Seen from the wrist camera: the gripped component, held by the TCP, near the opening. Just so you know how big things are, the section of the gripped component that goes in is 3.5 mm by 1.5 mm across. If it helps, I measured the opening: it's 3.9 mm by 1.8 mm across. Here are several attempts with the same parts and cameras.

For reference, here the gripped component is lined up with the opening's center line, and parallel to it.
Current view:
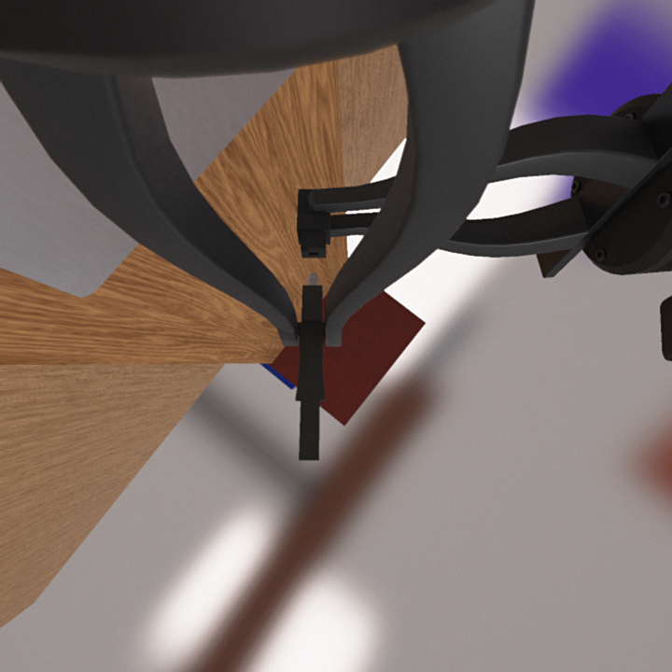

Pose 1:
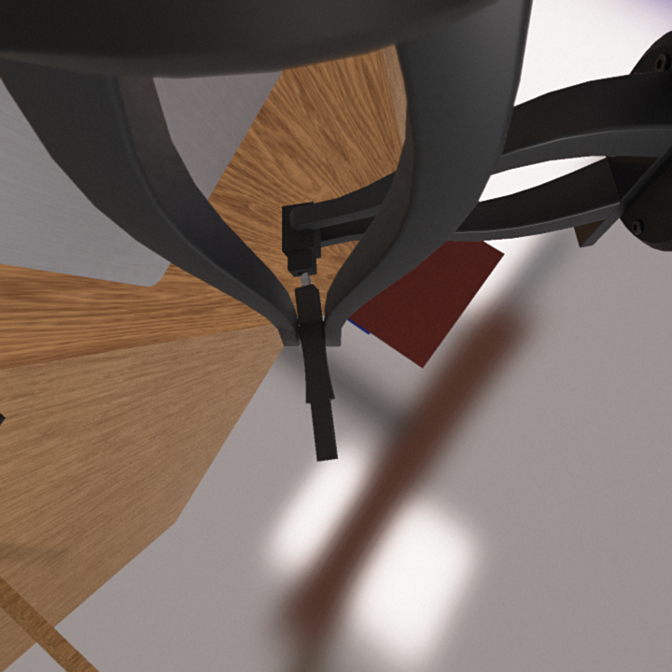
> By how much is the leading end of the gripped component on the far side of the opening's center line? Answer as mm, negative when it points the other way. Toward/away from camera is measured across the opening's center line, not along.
-3.8

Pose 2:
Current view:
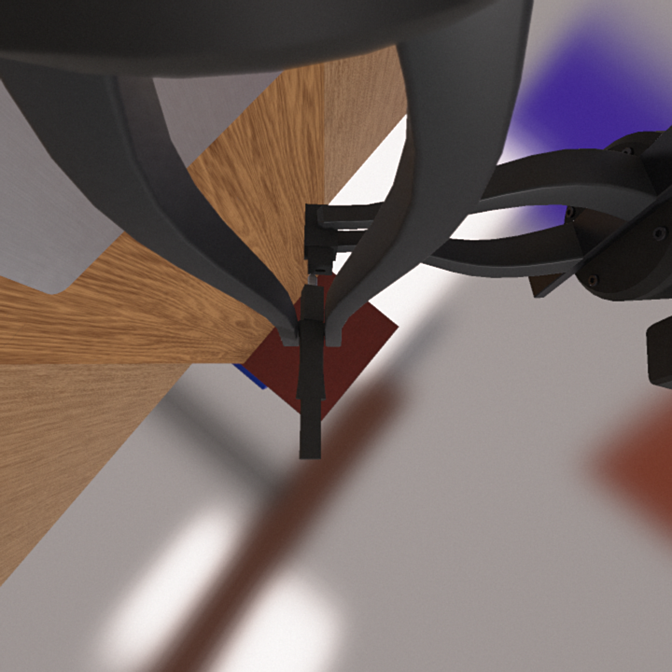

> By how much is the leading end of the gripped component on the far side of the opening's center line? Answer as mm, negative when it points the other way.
1.0

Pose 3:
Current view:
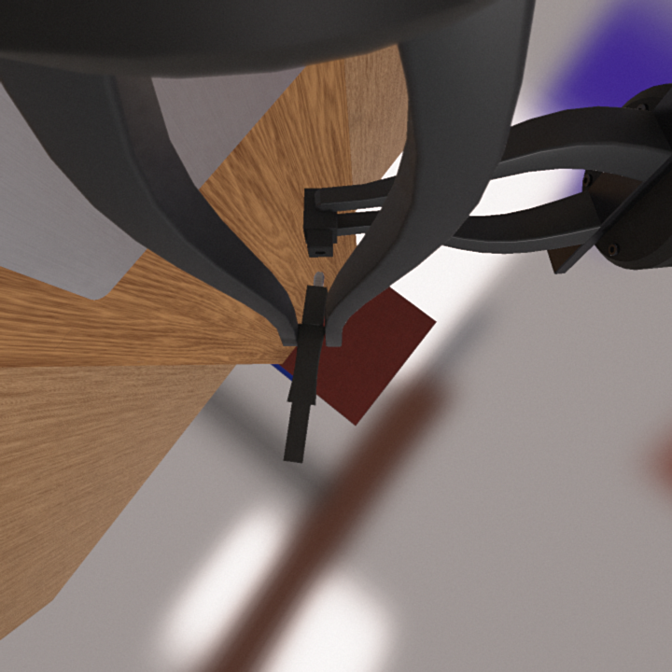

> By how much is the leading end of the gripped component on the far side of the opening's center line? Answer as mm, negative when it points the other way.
-3.0

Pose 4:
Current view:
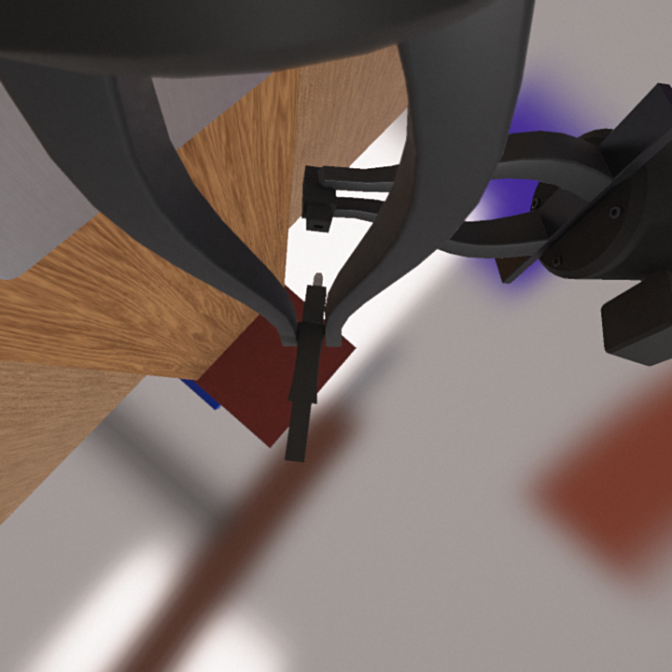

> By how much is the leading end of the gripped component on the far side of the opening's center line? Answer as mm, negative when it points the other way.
-0.9

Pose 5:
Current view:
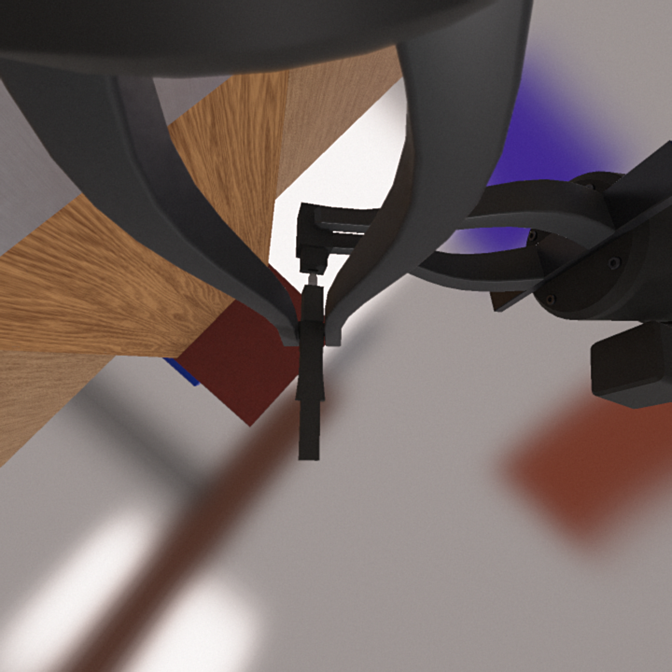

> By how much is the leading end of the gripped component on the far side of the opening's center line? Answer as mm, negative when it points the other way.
0.1

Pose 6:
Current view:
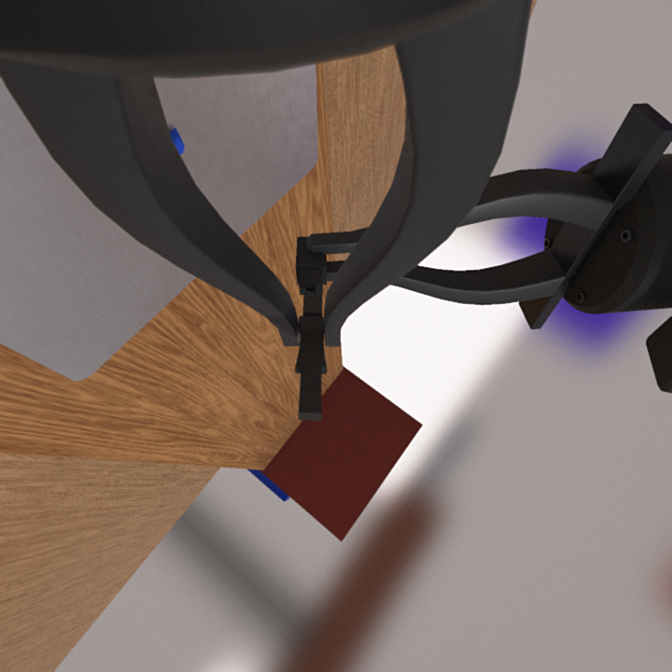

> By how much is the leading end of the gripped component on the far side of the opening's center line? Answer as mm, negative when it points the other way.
0.8

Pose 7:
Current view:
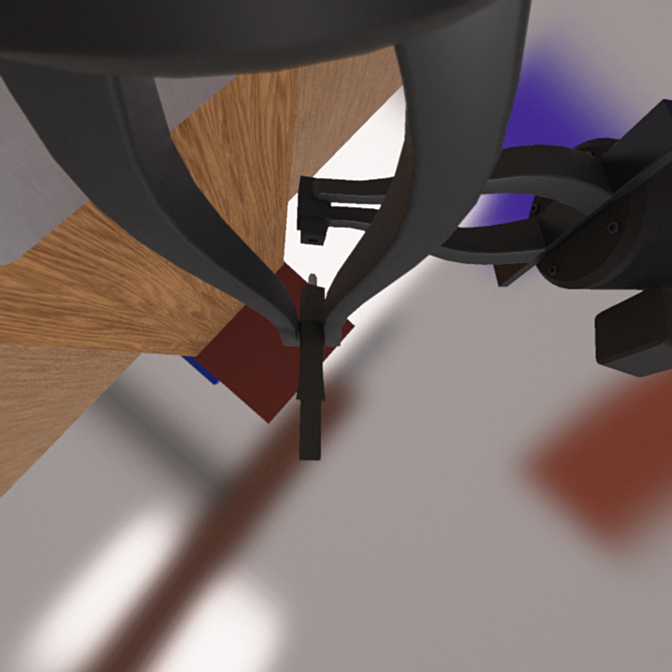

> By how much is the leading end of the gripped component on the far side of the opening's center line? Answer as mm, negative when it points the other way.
-1.1
